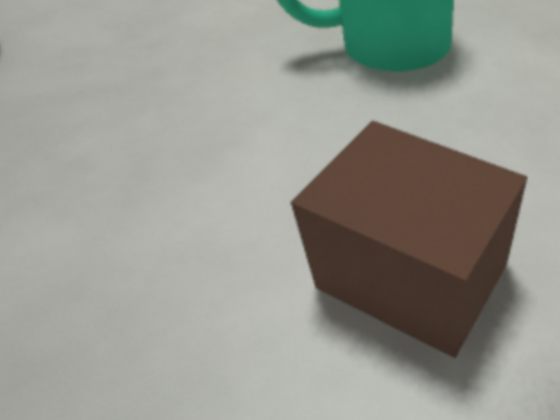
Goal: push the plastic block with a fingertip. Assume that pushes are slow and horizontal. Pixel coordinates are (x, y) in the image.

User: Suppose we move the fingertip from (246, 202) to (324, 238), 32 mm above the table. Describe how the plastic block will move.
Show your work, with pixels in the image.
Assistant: In the image, it goes mostly right.
The center of mass is at (413, 236). Projected to the push's height, it's at (413, 224).
The push's line passes below the center of mass.
Pushing right, below the center of mass, turns it counterclockwise.
Answer: It slides, and turns counterclockwise by about 10° (seen from above).
